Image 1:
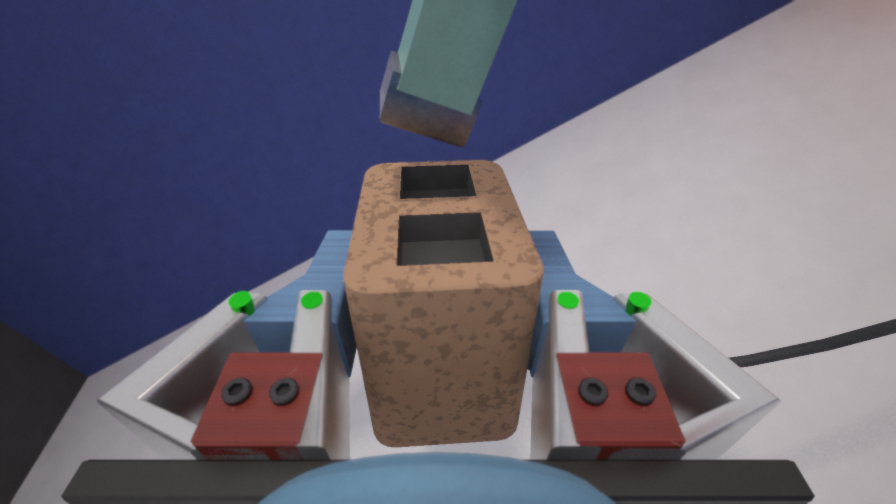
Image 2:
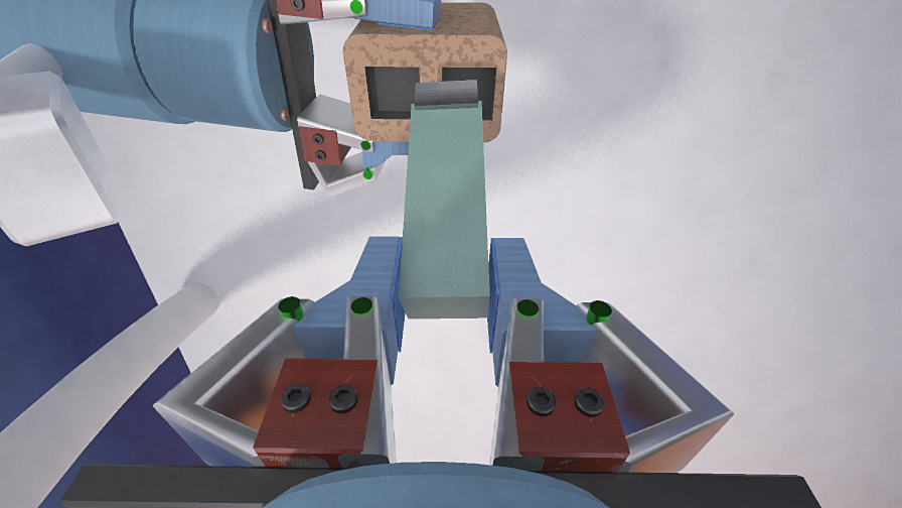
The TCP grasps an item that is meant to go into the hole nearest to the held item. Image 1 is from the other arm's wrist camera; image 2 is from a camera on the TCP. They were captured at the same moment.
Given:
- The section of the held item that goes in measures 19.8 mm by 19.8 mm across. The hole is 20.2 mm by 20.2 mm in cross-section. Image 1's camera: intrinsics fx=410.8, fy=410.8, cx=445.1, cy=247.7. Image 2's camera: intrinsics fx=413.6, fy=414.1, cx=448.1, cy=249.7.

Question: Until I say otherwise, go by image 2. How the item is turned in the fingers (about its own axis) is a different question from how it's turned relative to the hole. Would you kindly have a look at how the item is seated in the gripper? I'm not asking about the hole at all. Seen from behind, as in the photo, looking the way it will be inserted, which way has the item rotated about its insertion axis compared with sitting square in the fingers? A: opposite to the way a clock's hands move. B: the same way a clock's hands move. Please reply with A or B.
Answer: A

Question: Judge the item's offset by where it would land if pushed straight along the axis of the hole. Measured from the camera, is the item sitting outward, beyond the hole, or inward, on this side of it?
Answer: Inward

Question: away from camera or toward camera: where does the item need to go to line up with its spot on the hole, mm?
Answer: away from camera, 4.4 mm

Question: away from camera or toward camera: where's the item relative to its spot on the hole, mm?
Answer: toward camera, 4.4 mm

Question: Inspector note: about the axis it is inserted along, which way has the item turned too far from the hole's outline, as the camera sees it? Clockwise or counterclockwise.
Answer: counterclockwise

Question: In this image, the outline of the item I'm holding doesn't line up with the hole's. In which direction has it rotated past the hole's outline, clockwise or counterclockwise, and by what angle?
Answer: Counterclockwise, 3.7°.

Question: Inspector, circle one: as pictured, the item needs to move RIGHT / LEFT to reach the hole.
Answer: Right

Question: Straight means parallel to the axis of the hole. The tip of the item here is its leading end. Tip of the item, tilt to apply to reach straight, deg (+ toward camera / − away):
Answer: -20.9°

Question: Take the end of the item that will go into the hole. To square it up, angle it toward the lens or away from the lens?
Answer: Away from the lens
